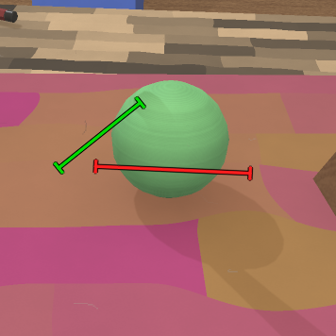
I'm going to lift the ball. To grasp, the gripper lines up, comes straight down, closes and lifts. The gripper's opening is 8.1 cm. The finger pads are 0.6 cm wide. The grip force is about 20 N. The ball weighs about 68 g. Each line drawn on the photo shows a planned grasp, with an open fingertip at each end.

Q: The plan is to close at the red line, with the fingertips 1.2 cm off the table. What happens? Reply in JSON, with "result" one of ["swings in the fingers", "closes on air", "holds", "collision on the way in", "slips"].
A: {"result": "holds"}
